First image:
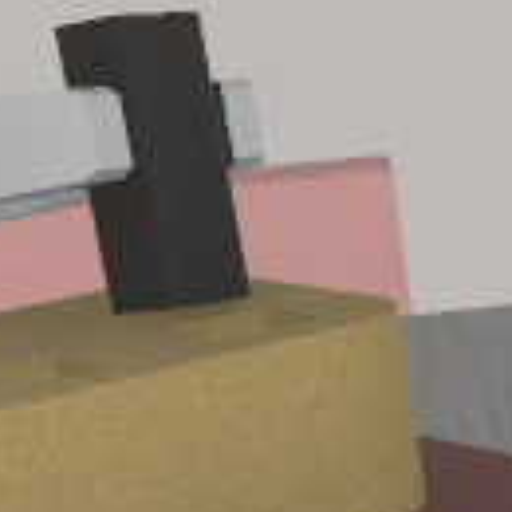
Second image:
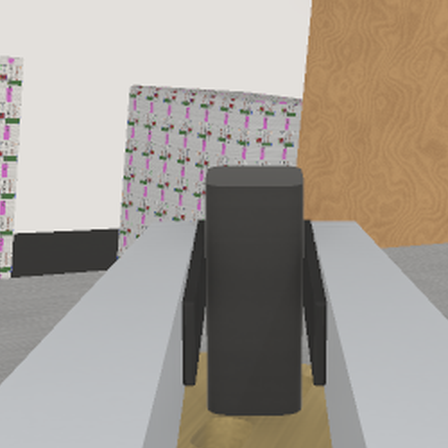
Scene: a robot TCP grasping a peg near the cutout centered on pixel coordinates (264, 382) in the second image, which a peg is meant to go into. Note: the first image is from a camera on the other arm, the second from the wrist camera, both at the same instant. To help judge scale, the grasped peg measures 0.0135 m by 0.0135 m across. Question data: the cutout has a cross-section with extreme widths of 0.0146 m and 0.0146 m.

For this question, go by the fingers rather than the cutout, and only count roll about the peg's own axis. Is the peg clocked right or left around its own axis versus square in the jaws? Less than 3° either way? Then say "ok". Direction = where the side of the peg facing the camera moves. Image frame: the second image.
ok
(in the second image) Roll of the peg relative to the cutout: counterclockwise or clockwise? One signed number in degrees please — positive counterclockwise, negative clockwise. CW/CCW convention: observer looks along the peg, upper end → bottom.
13
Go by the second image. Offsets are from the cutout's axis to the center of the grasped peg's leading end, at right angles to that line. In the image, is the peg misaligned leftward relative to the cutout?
Yes
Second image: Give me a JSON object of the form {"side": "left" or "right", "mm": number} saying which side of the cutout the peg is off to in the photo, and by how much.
{"side": "left", "mm": 1.3}
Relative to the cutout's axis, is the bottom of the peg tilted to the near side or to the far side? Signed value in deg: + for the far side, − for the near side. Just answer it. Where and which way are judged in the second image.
6
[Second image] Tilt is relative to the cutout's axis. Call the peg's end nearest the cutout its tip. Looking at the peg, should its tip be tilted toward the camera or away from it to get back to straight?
toward
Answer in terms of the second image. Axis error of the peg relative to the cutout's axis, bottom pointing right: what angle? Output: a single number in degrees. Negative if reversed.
5
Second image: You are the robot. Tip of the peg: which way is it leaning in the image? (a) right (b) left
a
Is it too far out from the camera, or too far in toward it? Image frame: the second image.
Too far in toward the camera, 11.6 mm.
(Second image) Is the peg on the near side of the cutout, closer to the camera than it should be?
Yes
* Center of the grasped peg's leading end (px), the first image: (182, 305)
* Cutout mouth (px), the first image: (242, 323)
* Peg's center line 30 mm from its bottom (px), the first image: (132, 48)
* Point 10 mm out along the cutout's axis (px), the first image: (227, 239)
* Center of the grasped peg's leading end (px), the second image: (254, 395)
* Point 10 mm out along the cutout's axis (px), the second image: (270, 320)
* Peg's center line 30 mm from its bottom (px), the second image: (254, 197)
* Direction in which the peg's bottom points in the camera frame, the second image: [0.00, 0.97, 0.24]
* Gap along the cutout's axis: 1.3 mm
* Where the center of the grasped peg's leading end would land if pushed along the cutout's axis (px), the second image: (253, 404)
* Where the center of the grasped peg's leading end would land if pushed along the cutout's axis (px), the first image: (184, 316)
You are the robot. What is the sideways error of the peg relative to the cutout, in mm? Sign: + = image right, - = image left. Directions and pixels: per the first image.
-6.7 mm
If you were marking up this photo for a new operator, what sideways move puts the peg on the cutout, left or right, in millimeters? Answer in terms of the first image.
Right, 6.7 mm
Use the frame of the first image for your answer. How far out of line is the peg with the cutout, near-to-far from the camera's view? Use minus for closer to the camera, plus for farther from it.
+9.6 mm
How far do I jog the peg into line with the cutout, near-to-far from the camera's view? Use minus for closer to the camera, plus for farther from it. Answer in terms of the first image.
-9.6 mm
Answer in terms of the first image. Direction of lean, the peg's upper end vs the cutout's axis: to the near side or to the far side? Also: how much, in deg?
Far side, 8°
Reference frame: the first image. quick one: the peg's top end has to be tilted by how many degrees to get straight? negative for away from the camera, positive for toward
+8°
